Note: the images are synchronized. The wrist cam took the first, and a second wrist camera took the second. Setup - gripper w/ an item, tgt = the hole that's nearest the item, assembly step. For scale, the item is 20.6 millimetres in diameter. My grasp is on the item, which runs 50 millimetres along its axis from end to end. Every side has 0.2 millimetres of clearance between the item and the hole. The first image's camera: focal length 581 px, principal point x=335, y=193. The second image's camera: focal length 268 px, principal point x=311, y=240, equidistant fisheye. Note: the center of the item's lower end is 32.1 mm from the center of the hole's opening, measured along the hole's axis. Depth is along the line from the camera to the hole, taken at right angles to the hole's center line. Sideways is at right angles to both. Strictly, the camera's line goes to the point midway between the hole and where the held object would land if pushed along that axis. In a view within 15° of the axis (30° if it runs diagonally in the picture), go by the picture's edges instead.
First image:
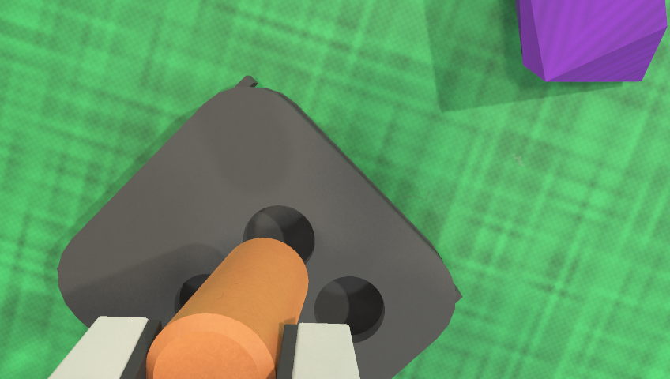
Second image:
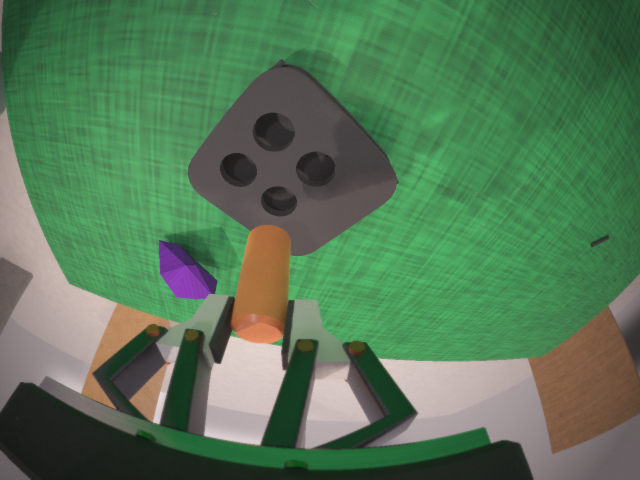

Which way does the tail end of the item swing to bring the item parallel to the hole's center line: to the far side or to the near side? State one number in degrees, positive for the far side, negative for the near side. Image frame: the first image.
-1
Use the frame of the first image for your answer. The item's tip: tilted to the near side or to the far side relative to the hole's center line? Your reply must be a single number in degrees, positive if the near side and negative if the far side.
1
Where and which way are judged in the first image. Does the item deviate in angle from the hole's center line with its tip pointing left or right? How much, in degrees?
2° right
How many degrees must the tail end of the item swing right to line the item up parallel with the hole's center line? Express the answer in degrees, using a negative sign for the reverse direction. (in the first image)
2
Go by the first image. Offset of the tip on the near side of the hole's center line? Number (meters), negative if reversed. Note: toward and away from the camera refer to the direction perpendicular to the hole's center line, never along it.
-0.0005
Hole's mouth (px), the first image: x=279, y=240
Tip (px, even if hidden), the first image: x=266, y=277
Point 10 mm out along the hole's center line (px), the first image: x=274, y=249
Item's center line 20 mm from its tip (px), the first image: x=248, y=309
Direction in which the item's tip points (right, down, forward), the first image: [0.06, -0.17, 0.98]
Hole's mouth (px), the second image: x=278, y=202
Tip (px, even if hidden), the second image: x=269, y=238
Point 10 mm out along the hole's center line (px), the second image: x=276, y=212
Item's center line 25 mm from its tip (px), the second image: x=264, y=279
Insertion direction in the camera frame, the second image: [0.03, -0.68, 0.73]
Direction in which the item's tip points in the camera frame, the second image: [-0.02, -0.68, 0.74]
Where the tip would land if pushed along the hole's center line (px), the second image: x=277, y=200
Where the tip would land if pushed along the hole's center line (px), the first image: x=280, y=243
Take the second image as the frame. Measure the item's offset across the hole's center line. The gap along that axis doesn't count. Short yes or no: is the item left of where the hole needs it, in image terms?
Yes
